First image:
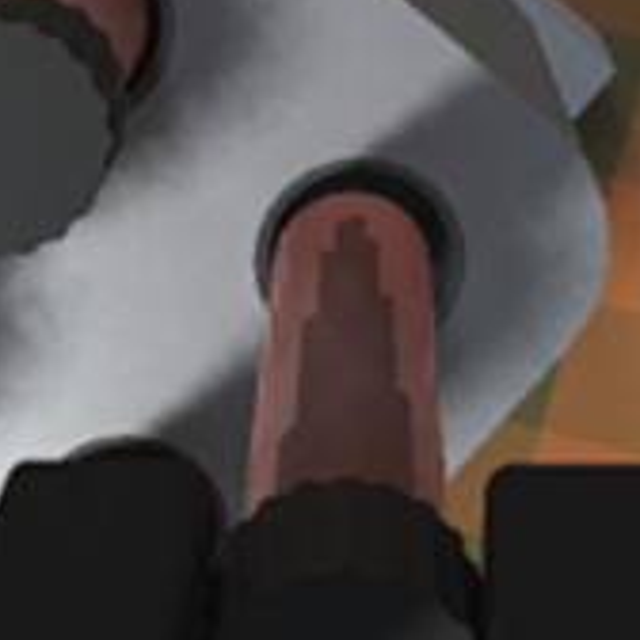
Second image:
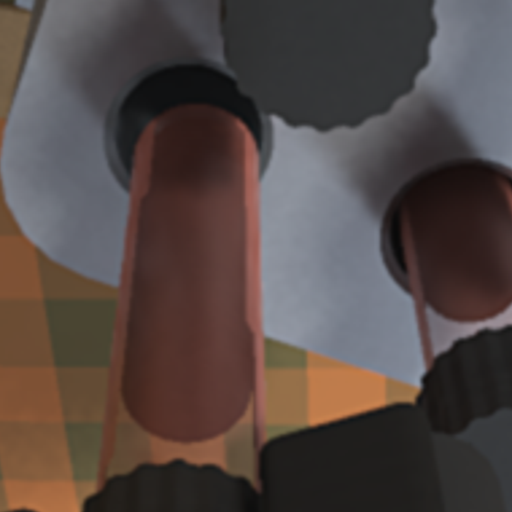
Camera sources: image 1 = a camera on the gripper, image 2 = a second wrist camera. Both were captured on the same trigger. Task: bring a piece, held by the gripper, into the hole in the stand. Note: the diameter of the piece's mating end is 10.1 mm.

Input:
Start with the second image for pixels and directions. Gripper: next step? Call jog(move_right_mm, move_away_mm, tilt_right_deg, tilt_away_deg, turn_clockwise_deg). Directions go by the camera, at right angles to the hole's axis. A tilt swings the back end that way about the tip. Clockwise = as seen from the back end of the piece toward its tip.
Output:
jog(-0.7, -0.4, 1, 2, 0)
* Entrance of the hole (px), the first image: [359, 262]
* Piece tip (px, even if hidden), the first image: [351, 264]
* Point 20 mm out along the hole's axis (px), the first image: [359, 342]
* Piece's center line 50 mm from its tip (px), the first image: [345, 547]
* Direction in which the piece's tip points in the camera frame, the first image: [0.09, -0.39, 0.92]
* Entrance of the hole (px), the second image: [188, 139]
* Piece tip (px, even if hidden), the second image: [196, 159]
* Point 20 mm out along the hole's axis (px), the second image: [185, 249]
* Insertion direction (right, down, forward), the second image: [0.03, -0.60, 0.80]
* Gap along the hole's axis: 3.1 mm
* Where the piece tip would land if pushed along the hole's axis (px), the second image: [196, 144]
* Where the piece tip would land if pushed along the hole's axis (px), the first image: [351, 253]

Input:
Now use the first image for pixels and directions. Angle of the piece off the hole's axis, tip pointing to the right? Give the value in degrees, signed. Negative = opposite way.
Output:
0
